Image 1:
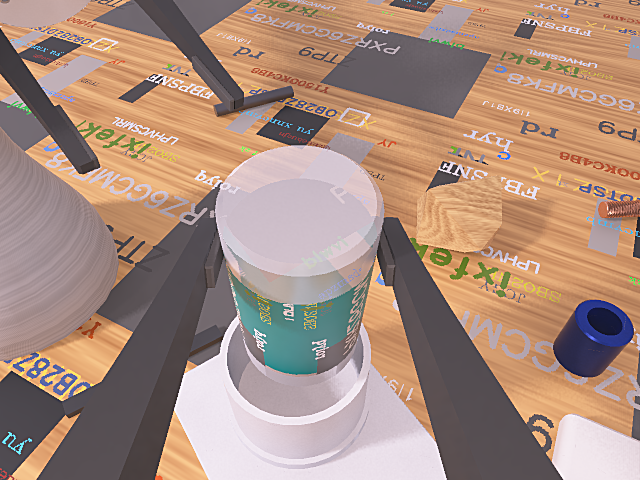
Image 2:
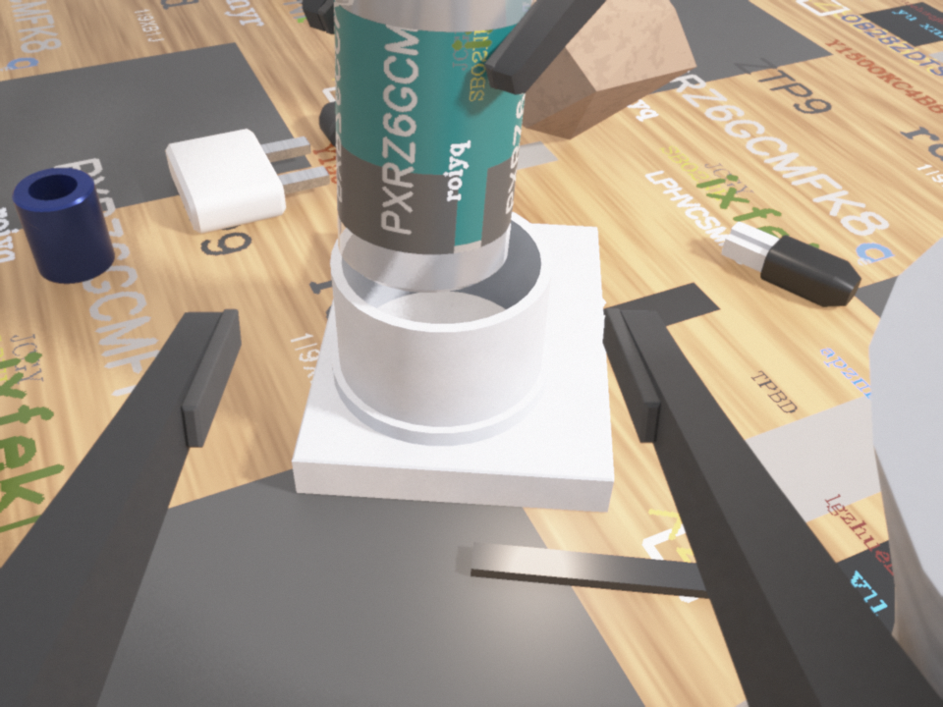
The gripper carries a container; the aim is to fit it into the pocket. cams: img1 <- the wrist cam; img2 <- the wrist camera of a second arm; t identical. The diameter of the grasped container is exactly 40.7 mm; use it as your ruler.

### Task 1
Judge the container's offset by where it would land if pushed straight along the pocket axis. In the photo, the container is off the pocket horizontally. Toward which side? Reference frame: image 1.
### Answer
The right side
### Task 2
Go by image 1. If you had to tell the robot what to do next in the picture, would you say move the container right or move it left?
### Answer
I'd say move it left.
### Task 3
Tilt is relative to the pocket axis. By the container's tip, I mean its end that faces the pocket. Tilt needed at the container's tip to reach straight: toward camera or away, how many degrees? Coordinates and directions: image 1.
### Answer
Toward, 6.9°
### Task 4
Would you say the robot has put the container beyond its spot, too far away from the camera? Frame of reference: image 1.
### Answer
Yes
